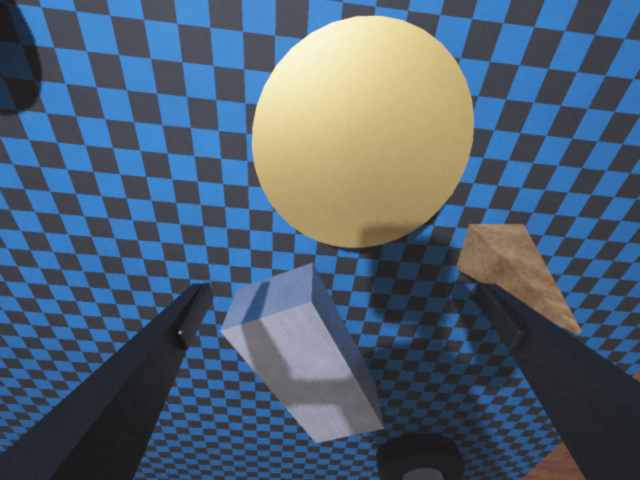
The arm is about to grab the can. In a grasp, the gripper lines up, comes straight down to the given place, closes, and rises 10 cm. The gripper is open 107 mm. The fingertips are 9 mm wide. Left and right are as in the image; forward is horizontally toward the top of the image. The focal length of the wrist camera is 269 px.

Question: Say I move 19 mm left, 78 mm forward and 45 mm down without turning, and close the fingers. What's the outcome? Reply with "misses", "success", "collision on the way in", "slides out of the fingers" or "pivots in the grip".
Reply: collision on the way in
